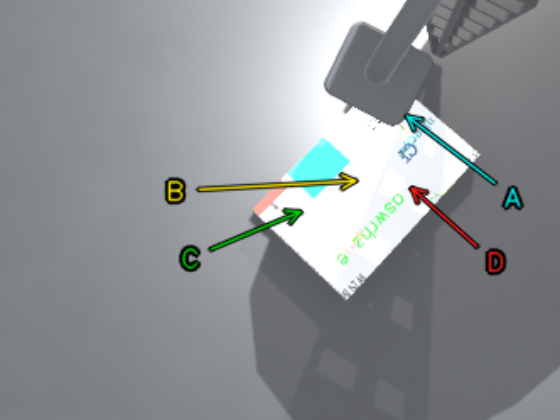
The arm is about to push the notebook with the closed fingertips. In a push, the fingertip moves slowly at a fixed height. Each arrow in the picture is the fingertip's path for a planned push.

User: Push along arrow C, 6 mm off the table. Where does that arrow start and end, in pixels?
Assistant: From (210, 249) to (300, 211)

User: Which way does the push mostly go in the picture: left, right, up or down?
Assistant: right

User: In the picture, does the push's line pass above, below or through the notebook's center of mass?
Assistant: Through it

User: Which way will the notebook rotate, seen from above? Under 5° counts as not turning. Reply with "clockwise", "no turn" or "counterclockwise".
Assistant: no turn
